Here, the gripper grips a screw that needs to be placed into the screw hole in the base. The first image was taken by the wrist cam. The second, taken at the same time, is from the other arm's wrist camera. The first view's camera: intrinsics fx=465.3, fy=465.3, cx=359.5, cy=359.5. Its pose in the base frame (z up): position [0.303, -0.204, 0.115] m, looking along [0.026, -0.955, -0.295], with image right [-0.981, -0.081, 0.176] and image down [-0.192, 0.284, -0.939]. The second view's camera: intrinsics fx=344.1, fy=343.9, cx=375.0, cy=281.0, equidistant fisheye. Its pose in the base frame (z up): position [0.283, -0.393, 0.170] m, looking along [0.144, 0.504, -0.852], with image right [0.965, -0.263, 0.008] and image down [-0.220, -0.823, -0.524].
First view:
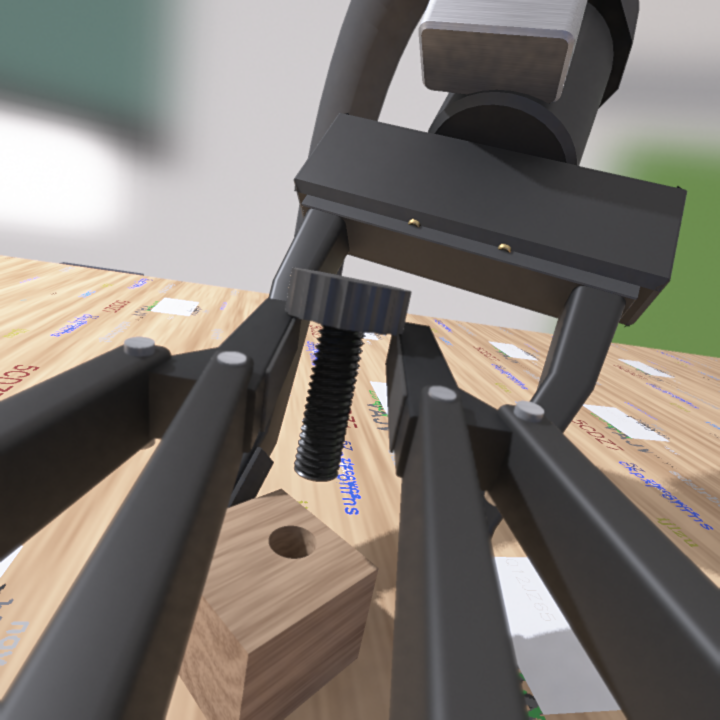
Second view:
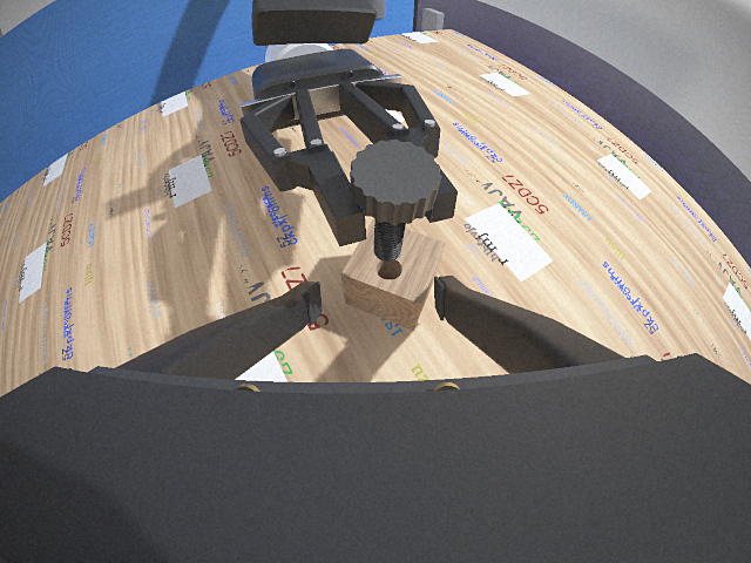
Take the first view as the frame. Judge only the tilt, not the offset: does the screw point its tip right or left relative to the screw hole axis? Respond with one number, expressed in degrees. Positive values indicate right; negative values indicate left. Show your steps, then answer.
Tip at (315, 471)
30 mm back along its center line: (337, 360)
If it were straight, that would be at (334, 363)
The difference has a component of 2.4 px right
At about 4.13 px/mm, that's 2.4 / 4.13 = 0.6 mm
Its tail end leans asin(0.6 / 30) = 1° that way, so its tip points left
So: -1
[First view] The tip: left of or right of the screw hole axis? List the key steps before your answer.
Tip at (315, 471), screw hole at (292, 541)
Gap along the axis ≈ 19.9 mm
Pushed straight in, it lands at (304, 535)
Its miss has a component of 10.9 px right
Scale that way ≈ 3.75 px/mm
Offset = 10.9 / 3.75 = 2.9 mm
So: Right
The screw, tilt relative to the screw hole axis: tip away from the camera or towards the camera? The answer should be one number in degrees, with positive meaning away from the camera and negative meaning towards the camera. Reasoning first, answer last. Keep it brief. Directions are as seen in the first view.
If it were straight, the screw would be seen about 59° from end-on
It's seen about 65° from end-on
Its tail end leans 65 - 59 = 6° away from the camera, so its tip points towards the camera
So: -6
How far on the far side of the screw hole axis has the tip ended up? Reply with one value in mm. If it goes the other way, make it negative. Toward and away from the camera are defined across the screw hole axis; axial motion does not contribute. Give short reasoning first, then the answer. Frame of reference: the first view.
The first view: tip at (315, 471), screw hole at (292, 541)
The second view: tip at (387, 250), screw hole at (389, 268)
Let g be the gap along the axis, d the offset away from the first view's camera, and s the offset to the right in the first view
s ≈ 2.9 mm
In the first view it looks 17.2 mm out along the axis: 0.77 g + 0.63 d - 0.01 s = 17.2
In the second view it looks 7.8 mm out along the axis: 0.56 g - 0.75 d - 0.36 s = 7.8
Solving: g = 19.9 mm, d = 3.1 mm
So: 3.1
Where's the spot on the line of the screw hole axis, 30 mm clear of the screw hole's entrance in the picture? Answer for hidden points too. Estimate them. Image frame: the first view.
(309, 440)
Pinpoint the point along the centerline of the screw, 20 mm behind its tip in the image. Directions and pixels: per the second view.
(390, 223)
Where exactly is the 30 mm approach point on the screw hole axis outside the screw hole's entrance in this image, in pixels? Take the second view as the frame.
(391, 228)
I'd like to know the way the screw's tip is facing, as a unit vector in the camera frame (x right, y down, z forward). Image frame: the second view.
[-0.03, 0.43, 0.90]
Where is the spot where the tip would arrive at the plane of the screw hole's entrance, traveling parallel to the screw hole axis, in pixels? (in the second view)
(385, 275)
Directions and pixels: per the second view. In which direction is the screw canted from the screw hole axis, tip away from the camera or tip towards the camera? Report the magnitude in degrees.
Away, 6°
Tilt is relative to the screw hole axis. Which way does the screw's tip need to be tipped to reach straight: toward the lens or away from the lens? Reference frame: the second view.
Toward the lens, by 6°.
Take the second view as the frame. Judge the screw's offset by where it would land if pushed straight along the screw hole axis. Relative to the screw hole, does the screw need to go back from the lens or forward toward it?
Back from the lens, 3.9 mm.
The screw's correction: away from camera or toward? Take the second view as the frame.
Away from the camera.
